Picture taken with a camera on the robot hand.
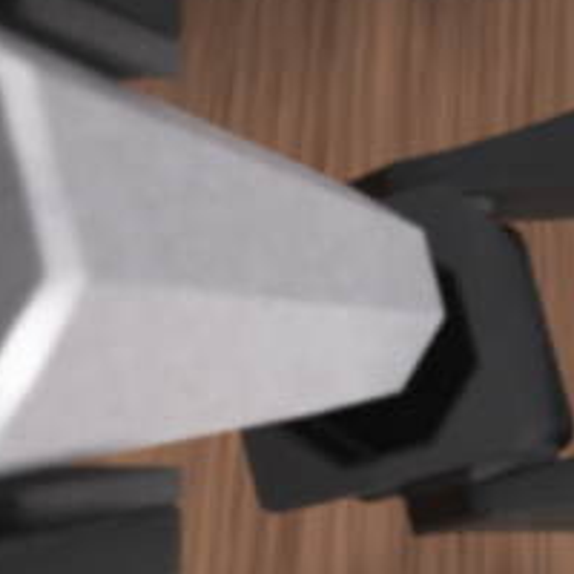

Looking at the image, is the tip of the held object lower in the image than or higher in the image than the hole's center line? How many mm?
higher, 5.4 mm
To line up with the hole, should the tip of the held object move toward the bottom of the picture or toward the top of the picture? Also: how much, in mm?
down, 5.4 mm
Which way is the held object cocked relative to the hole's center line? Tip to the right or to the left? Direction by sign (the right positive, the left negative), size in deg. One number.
-1
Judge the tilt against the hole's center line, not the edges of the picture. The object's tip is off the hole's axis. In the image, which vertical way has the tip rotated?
Up
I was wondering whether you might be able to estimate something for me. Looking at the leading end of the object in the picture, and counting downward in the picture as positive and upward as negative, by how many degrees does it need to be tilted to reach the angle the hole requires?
+3°
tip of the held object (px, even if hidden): [334, 299]
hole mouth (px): [359, 348]
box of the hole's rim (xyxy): [249, 236, 469, 460]
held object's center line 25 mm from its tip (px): [281, 293]
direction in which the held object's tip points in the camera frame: [0.07, -0.01, 1.00]
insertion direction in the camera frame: [0.09, 0.04, 1.00]
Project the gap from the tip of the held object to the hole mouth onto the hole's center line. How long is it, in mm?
Can't tell exactly when looking along the axis: about 0 to 20 mm. A look from the side would help.
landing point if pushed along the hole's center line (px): [349, 304]
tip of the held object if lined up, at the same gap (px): [344, 345]
